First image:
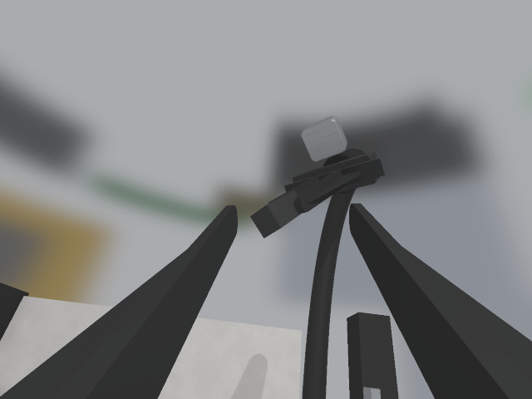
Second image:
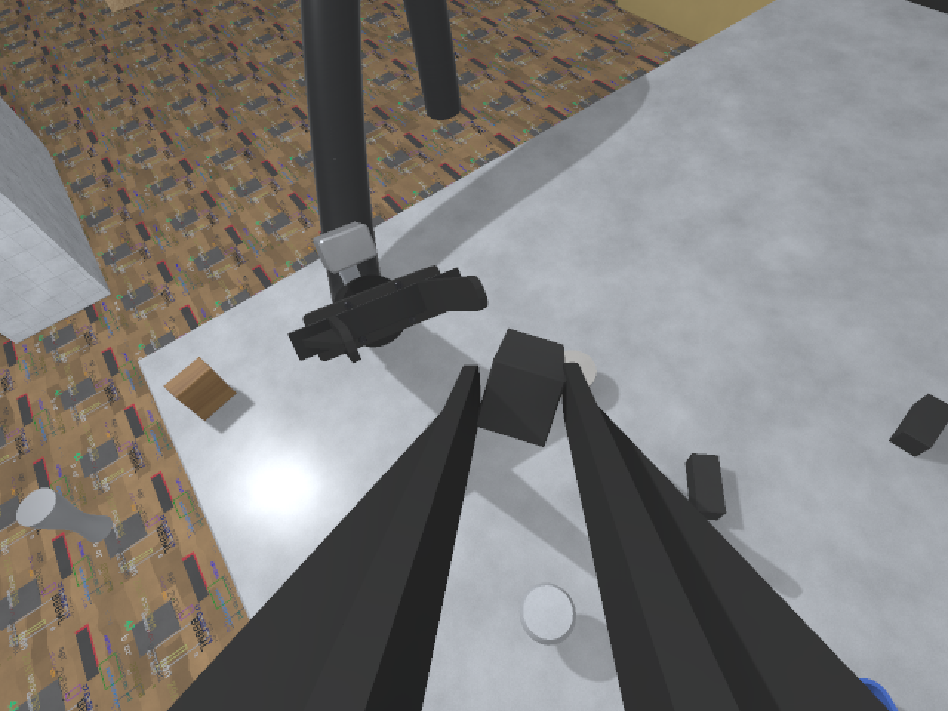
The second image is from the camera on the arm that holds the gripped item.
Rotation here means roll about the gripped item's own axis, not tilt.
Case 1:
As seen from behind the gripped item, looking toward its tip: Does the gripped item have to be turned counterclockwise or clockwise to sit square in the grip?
counterclockwise

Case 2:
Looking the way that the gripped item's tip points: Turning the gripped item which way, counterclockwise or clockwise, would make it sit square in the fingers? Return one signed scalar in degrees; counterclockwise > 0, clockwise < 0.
17
